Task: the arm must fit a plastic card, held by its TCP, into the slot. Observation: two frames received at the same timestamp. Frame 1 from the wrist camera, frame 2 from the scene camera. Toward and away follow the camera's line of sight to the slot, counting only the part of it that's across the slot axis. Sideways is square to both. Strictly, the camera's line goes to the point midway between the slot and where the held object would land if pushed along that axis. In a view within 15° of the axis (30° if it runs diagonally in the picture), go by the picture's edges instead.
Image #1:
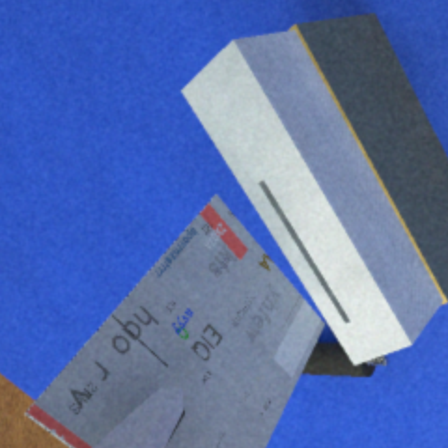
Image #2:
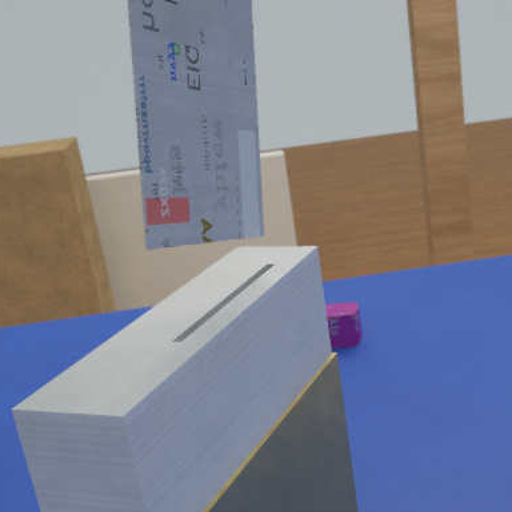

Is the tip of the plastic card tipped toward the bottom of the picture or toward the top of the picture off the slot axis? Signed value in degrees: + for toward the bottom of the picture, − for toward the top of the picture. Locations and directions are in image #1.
-14
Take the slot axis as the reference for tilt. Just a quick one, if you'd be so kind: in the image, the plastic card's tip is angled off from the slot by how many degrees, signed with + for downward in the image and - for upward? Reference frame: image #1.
-14°
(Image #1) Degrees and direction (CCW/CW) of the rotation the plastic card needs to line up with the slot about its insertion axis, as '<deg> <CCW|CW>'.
3 CCW
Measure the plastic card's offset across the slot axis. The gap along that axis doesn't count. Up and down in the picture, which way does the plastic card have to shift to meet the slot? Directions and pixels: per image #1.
Down
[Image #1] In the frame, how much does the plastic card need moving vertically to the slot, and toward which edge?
3.9 mm, toward the bottom edge
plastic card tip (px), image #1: (274, 264)
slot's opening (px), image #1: (306, 255)
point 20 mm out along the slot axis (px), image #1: (275, 278)
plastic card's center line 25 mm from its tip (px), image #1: (242, 314)
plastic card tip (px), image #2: (211, 242)
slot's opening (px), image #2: (229, 298)
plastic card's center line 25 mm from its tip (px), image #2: (205, 140)
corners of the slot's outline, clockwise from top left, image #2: (171, 341), (267, 263), (275, 263), (181, 341)
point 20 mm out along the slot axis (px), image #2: (216, 224)
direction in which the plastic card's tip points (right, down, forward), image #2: [0.04, 0.99, 0.14]
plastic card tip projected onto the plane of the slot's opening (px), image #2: (222, 304)
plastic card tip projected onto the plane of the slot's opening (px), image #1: (300, 245)
